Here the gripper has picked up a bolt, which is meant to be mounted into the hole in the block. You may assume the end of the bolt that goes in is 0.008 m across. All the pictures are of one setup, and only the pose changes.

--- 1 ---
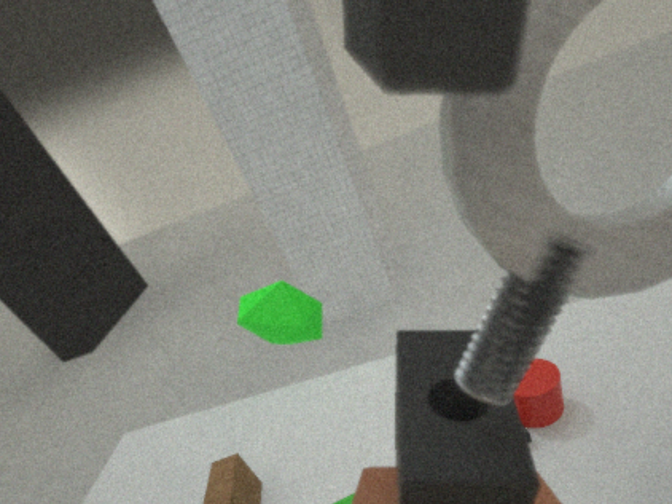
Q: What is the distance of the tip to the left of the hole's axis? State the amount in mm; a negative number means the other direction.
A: -2.8

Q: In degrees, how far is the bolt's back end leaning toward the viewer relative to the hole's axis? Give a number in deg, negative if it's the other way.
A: -15

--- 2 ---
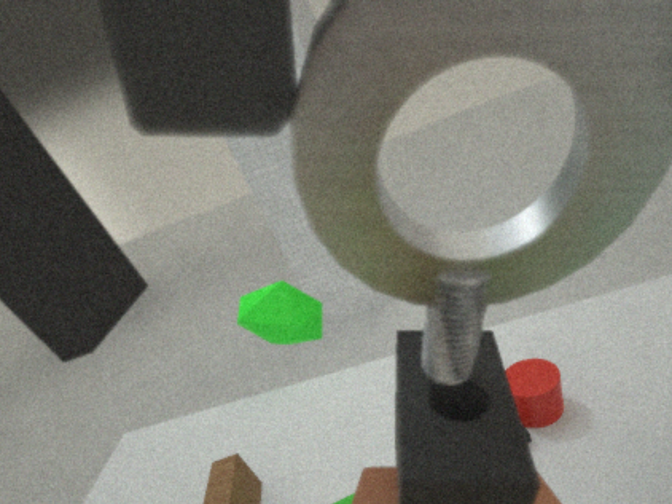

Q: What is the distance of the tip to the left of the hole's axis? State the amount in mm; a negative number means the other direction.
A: 2.3

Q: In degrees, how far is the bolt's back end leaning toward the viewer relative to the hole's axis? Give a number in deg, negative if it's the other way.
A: 14

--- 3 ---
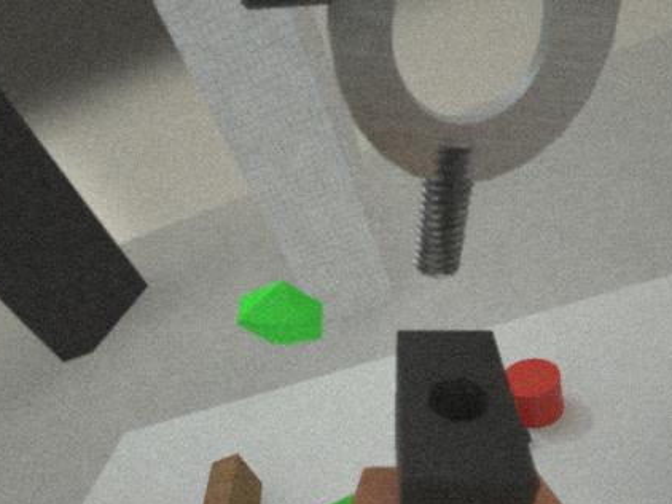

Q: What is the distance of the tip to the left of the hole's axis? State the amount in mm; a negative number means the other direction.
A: 5.6

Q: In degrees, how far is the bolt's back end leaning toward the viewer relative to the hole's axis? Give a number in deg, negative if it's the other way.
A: -1
